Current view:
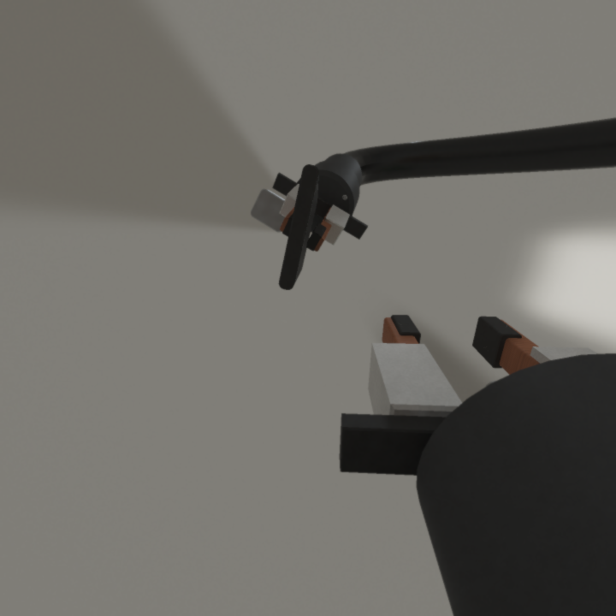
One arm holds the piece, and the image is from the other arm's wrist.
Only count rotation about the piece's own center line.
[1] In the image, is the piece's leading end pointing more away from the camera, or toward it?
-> toward

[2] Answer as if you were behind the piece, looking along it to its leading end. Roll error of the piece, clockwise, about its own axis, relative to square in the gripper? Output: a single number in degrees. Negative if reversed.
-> +17
